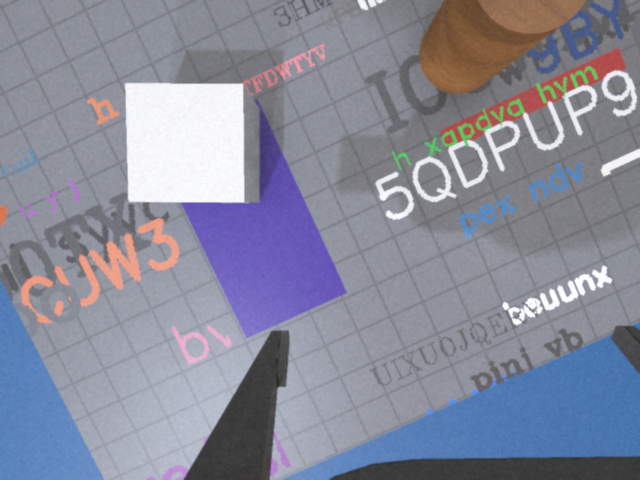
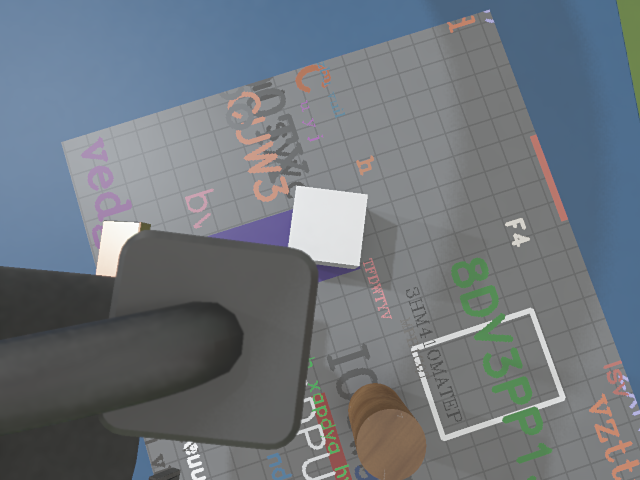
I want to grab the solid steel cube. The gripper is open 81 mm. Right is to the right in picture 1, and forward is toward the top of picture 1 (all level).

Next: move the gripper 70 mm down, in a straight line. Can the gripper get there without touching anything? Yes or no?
Yes

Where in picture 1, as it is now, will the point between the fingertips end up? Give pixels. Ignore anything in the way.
(402, 284)

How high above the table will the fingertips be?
10 mm

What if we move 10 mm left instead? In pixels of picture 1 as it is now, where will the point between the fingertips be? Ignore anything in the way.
(412, 332)

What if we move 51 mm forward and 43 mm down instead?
(418, 147)

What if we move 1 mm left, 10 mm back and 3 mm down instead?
(441, 368)
